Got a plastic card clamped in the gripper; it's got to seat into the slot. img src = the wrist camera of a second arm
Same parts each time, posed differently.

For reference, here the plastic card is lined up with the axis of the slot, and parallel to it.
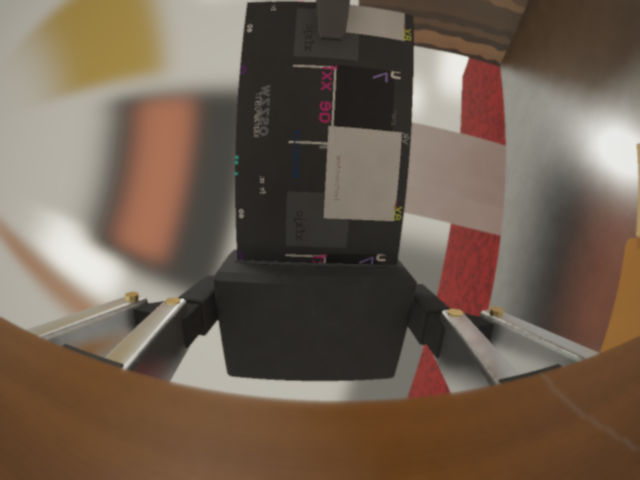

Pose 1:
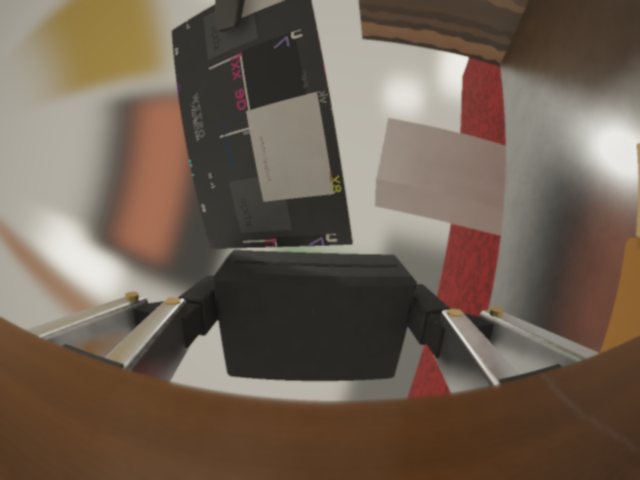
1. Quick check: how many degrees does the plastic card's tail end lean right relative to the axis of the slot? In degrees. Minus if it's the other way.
-12.4
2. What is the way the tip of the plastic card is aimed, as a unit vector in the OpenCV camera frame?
[0.16, 0.94, 0.29]

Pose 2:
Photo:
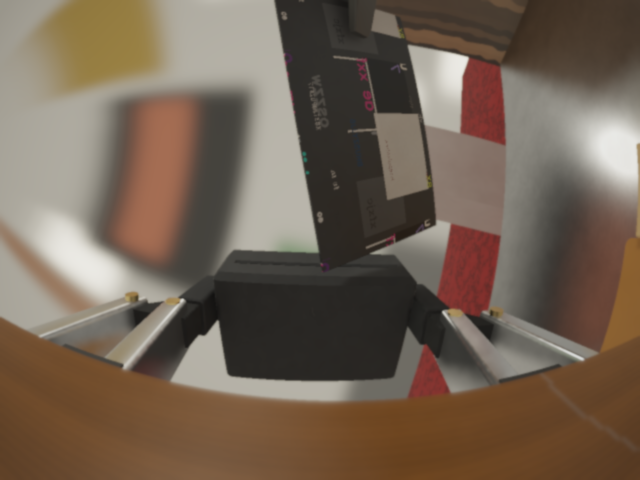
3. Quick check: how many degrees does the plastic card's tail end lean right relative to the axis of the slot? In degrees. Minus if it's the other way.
-12.9
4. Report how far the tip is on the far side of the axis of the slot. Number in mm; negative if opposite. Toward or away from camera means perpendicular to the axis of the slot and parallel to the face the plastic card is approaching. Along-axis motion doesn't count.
+5.5
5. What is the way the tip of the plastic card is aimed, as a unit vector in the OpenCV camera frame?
[0.17, 0.96, 0.23]
